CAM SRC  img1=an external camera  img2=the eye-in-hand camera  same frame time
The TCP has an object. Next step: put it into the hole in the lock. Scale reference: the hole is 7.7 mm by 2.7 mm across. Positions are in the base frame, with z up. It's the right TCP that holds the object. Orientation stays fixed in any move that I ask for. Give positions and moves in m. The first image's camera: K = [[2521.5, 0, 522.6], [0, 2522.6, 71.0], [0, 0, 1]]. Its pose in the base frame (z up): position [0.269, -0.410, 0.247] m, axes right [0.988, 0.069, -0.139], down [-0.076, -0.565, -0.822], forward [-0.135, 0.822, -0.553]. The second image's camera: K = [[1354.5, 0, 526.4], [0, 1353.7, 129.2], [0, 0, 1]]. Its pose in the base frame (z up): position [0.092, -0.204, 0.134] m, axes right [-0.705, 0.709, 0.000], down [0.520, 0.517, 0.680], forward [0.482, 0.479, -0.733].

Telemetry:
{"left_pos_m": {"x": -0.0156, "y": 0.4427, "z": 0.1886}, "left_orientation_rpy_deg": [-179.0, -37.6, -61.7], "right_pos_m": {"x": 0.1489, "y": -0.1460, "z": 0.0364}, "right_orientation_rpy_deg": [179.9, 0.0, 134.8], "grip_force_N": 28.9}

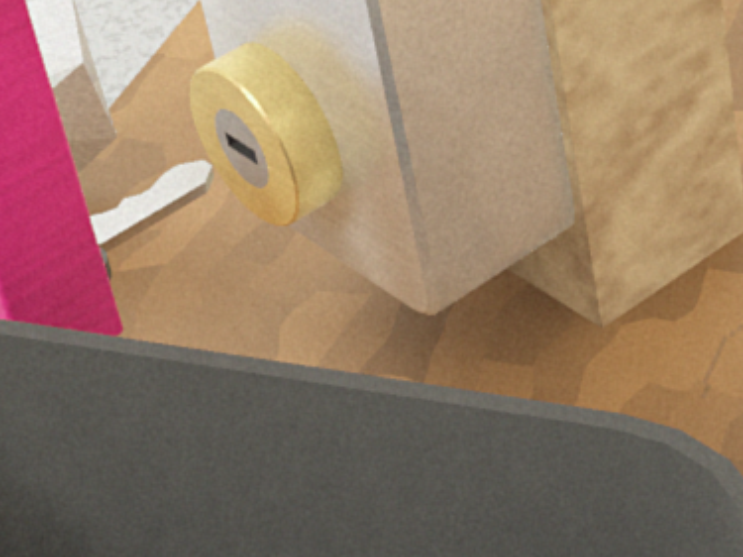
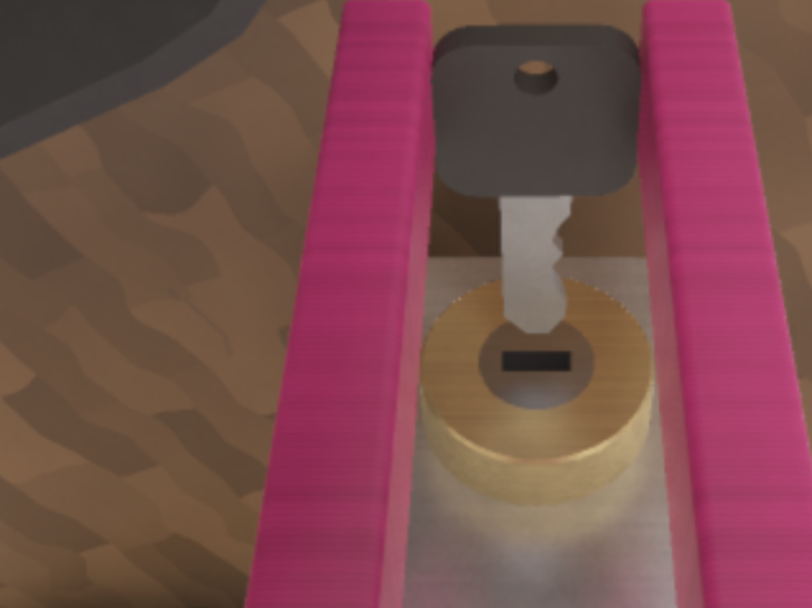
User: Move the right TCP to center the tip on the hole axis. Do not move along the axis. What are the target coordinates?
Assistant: {"x": 0.1489, "y": -0.1460, "z": 0.0365}
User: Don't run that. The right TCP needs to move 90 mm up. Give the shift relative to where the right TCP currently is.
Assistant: {"x": 0.0000, "y": 0.0000, "z": 0.0900}
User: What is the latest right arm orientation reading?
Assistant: [179.9, 0.0, 134.8]
